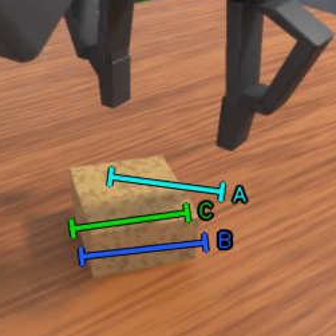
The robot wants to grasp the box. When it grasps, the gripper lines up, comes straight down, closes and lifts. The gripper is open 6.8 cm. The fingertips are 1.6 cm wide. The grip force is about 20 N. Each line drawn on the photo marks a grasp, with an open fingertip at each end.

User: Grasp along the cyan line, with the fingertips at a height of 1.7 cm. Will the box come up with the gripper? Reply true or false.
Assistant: false
